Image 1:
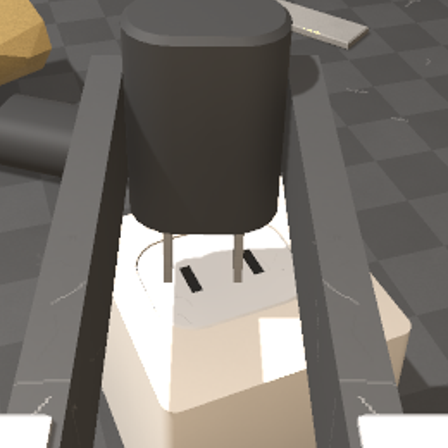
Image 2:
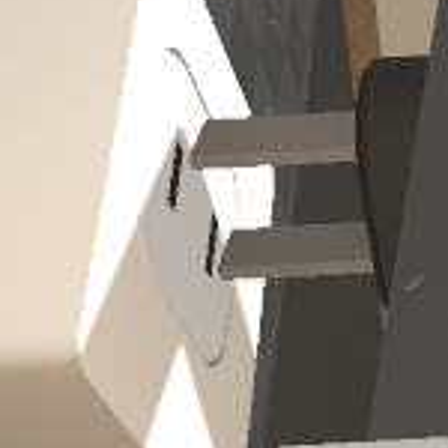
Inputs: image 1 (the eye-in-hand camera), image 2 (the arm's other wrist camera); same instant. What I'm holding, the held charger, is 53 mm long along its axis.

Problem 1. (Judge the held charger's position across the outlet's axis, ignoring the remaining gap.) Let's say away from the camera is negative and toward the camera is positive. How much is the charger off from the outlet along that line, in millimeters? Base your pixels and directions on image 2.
+5 mm
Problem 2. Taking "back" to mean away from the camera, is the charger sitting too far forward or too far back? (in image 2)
too far forward
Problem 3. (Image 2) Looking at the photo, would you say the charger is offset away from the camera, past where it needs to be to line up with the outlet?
No
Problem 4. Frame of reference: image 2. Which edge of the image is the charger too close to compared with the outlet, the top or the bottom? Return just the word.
top
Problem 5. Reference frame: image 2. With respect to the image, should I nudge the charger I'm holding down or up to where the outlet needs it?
down
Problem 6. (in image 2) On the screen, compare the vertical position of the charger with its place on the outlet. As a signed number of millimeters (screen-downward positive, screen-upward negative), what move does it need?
+1 mm
